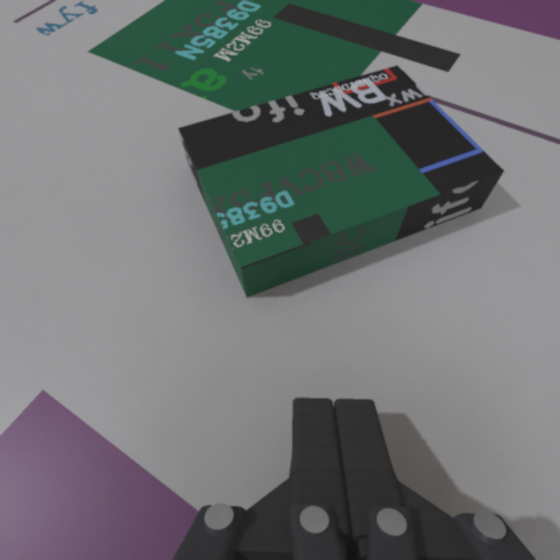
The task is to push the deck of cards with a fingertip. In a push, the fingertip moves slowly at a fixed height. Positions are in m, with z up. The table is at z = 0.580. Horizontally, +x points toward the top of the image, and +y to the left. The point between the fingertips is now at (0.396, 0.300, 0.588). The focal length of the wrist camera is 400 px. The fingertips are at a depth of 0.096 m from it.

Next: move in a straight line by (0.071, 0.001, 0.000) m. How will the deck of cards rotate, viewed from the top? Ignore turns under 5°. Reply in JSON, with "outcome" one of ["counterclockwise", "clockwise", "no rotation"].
{"outcome": "clockwise"}

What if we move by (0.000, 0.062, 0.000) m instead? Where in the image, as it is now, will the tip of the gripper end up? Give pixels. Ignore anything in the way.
(73, 426)
